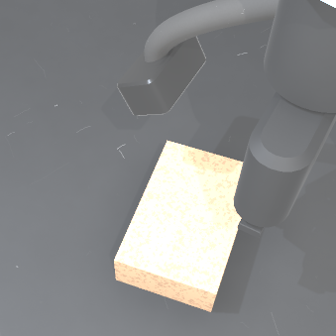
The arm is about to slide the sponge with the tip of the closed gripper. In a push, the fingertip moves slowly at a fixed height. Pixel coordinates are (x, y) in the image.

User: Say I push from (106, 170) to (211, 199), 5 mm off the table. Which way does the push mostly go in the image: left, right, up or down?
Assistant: right

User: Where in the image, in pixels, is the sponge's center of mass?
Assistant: (188, 222)

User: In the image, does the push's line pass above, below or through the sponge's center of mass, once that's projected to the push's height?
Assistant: Above it

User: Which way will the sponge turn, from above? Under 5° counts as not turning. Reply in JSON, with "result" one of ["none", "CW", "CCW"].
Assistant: {"result": "CW"}
